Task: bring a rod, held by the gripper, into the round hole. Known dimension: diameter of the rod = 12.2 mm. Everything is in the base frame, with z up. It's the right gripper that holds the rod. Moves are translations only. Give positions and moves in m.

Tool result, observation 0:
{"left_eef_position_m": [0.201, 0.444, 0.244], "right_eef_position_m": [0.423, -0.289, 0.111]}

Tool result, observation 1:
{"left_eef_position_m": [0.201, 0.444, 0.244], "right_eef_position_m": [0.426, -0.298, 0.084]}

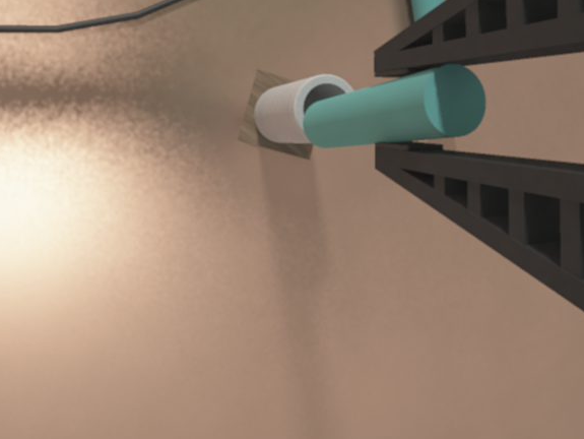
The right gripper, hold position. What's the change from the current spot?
[0.000, 0.000, 0.000]
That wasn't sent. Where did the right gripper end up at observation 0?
[0.423, -0.289, 0.111]
